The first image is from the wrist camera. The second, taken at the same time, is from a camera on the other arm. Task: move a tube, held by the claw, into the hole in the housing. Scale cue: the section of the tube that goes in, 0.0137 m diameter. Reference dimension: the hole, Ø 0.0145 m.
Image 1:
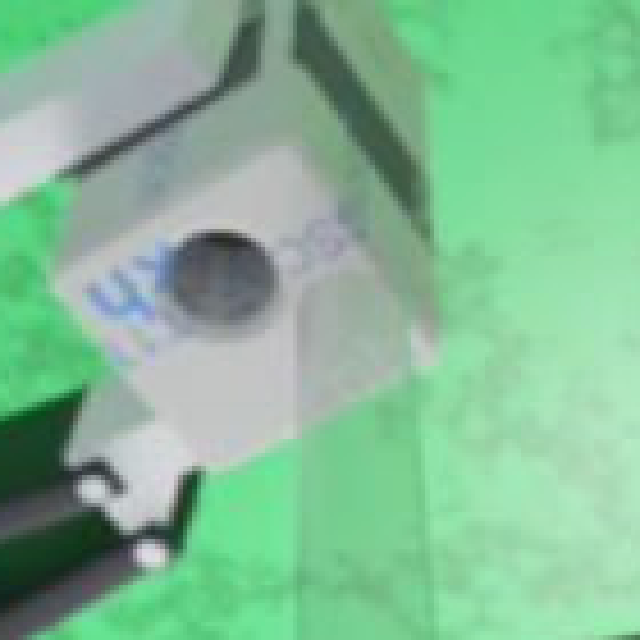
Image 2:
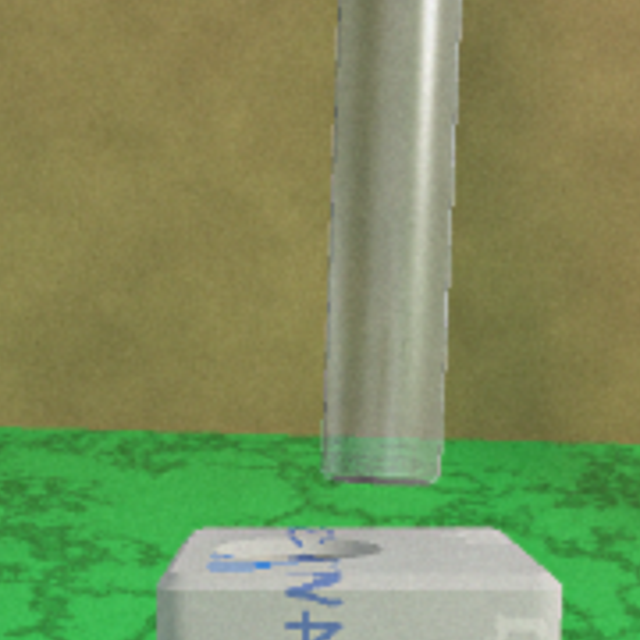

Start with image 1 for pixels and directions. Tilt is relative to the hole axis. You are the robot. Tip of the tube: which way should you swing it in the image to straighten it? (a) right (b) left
a

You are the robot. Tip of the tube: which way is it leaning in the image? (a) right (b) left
b

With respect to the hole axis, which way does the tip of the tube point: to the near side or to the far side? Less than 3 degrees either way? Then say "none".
none

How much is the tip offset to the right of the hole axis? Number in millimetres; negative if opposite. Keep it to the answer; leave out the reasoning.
+16.5

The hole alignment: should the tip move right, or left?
left
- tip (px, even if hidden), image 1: x=351, y=314
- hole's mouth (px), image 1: x=220, y=284
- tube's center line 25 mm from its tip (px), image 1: x=357, y=434
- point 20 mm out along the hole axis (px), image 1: x=209, y=371
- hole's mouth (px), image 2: x=298, y=548
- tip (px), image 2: x=380, y=481
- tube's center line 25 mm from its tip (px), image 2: x=389, y=260
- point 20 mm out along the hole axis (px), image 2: x=298, y=357
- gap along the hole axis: 6.0 mm
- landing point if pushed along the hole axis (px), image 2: x=380, y=532
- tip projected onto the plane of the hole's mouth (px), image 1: x=352, y=289

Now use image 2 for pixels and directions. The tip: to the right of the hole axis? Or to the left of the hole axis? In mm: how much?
9.0 mm right

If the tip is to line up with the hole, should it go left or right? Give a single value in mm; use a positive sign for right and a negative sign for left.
-9.0

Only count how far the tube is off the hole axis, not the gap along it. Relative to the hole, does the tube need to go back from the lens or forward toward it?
Forward toward the lens, 13.9 mm.

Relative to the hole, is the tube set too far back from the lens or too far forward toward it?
Too far back from the lens, 13.9 mm.
